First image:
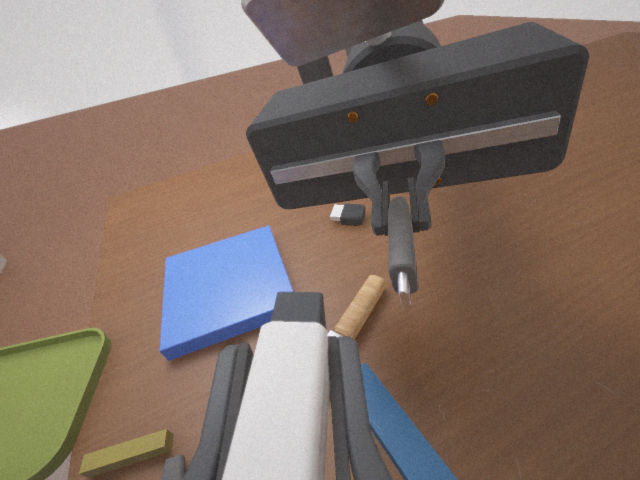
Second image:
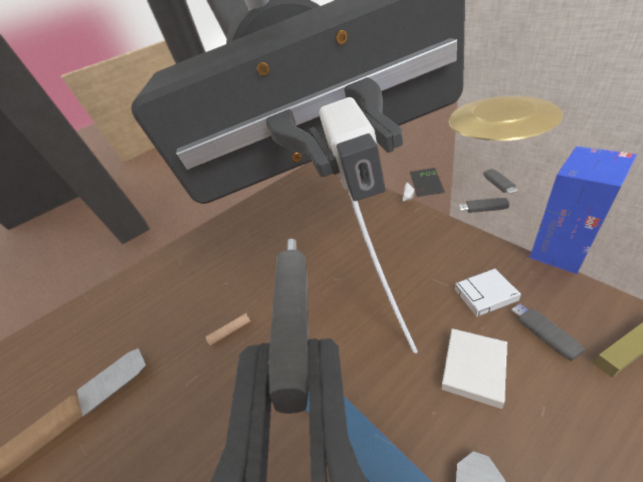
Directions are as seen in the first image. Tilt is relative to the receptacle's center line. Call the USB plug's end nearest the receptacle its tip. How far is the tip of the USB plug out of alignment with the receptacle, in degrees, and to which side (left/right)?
4.3 degrees, left
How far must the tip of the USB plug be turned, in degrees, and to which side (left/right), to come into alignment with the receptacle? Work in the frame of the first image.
4.3 degrees, right
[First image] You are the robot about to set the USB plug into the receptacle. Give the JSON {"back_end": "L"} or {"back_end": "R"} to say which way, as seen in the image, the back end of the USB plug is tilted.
{"back_end": "R"}
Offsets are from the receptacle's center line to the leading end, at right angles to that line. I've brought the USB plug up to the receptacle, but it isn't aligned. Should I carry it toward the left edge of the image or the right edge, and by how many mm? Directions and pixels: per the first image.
The left edge, 26 mm
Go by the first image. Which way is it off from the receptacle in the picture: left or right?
Right
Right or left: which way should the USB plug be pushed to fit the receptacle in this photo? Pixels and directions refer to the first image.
It should be pushed to the left.
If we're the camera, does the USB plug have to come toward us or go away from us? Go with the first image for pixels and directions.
toward us
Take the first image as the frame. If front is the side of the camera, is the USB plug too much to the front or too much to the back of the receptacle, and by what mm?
Too much to the back, 9 mm.
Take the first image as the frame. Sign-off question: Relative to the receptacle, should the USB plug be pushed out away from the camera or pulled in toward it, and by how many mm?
In toward the camera, 9 mm
